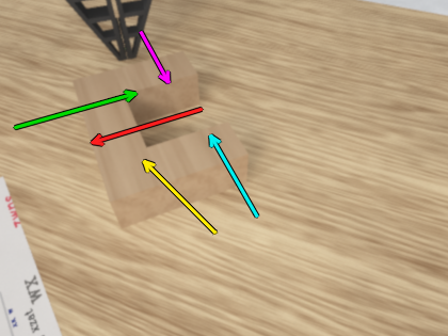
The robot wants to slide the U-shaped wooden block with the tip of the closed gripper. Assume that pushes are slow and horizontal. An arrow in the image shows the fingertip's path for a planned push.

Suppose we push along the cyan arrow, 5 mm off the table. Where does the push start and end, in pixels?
From [256, 215] to [211, 136]

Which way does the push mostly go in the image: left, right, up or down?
up

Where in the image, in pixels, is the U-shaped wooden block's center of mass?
[146, 132]

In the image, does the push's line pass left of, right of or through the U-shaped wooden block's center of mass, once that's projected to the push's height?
Right of it

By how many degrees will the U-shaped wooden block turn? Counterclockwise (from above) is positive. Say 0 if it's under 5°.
19
